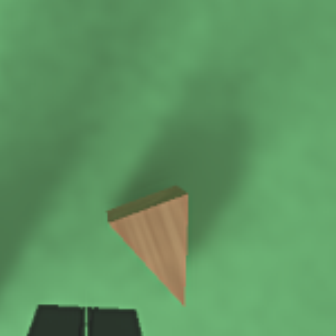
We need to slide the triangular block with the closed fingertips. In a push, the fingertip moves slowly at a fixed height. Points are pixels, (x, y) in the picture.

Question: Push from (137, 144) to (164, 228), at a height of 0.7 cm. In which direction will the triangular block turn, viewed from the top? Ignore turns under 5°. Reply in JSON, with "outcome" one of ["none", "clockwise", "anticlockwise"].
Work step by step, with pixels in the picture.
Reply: In the picture, it goes mostly down.
The center of mass is at (156, 233). Projected to the push's height, it's at (153, 229).
The push's line passes right of the center of mass.
Pushing down, right of the center of mass, turns it clockwise.
Answer: {"outcome": "clockwise"}
